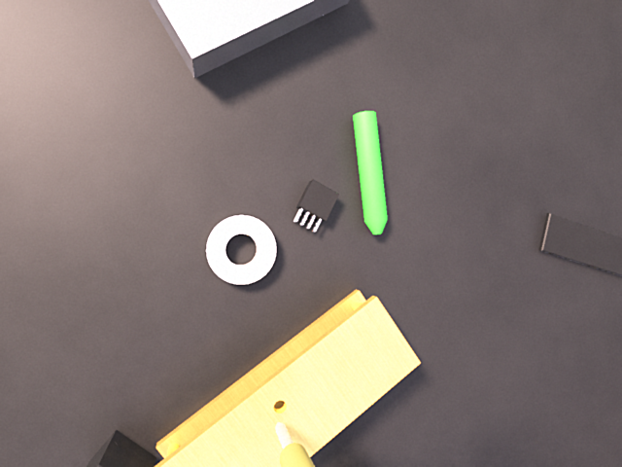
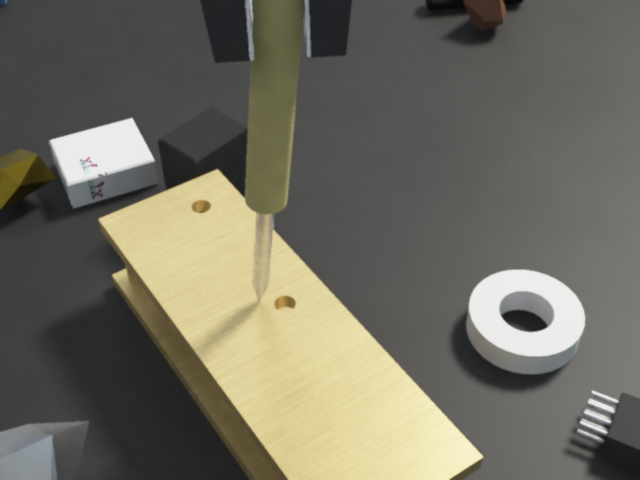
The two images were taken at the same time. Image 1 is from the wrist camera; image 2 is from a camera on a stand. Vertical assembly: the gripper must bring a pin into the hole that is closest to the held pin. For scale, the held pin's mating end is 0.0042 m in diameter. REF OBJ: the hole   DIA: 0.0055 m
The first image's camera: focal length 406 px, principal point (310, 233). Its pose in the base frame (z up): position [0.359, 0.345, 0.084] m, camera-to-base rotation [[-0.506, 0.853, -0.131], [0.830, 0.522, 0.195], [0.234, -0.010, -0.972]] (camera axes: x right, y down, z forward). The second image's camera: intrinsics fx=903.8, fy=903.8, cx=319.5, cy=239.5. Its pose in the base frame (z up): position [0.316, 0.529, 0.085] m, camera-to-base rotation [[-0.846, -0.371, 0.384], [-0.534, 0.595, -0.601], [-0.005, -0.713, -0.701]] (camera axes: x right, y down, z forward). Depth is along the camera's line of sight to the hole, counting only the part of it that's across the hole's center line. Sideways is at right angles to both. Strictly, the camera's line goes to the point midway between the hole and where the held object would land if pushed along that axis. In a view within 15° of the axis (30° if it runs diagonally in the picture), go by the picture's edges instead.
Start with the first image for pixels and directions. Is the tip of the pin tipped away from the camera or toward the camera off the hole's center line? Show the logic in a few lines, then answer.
If it were straight, the pin would be seen about 26° from end-on
It's seen about 21° from end-on
Its back end leans 26 - 21 = 5° toward the camera, so its tip points away from the camera
So: Away

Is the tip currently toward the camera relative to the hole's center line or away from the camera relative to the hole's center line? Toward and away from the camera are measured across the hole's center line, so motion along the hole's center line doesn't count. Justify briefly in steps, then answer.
The first image: tip at (278, 422), hole at (280, 406)
The second image: tip at (259, 300), hole at (285, 303)
Let g be the gap along the axis, d the offset away from the first image's camera, and s the offset to the right in the first image
s ≈ -3.1 mm
In the first image it looks 5.4 mm out along the axis: 0.41 g + 0.91 d + 0.02 s = 5.4
In the second image it looks 1.2 mm out along the axis: 0.66 g - 0.2 d - 0.72 s = 1.2
Solving: g = 0.2 mm, d = 5.9 mm
So: Away
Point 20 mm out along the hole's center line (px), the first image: (288, 428)
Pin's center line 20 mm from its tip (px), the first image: (286, 441)
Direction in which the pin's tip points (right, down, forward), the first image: [-0.23, 0.11, 0.97]
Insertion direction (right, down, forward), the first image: [-0.23, 0.01, 0.97]
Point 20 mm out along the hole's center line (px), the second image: (282, 247)
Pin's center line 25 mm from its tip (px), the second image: (264, 229)
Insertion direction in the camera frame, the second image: [0.01, 0.71, 0.70]
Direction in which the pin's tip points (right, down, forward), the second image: [-0.09, 0.71, 0.70]
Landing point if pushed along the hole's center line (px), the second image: (259, 300)
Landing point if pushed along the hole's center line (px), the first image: (278, 422)

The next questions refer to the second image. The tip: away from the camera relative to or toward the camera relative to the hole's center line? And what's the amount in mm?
1.5 mm away

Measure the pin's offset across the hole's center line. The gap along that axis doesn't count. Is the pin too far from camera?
Yes
